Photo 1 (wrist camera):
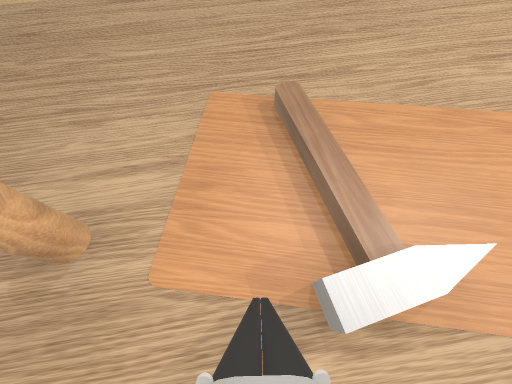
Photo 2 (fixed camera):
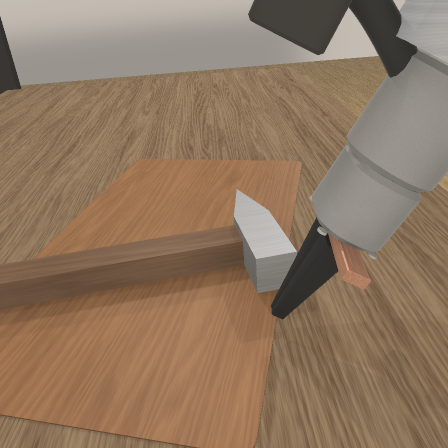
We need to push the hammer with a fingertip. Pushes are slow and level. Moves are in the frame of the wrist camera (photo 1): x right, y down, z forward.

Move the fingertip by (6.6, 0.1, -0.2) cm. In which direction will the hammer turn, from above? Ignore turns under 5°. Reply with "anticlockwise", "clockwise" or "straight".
anticlockwise

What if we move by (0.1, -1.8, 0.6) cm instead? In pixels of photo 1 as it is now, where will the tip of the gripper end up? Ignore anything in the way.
(261, 269)

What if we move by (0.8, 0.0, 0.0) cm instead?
(273, 303)

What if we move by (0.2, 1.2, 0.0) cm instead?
(264, 323)
